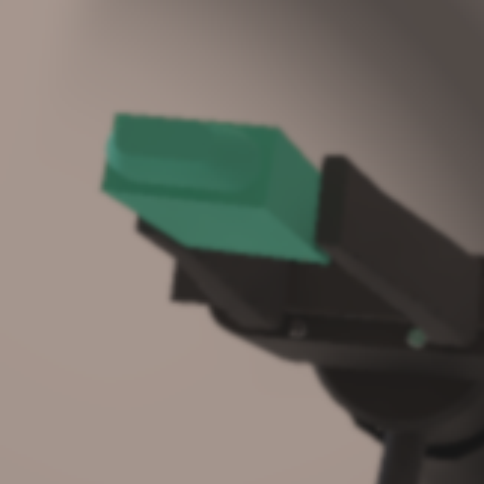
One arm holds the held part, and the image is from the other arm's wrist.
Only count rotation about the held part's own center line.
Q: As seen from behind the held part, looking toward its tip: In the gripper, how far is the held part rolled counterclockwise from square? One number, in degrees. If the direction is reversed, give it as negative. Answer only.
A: 3

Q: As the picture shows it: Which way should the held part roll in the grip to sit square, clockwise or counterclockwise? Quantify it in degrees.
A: 3 degrees counterclockwise
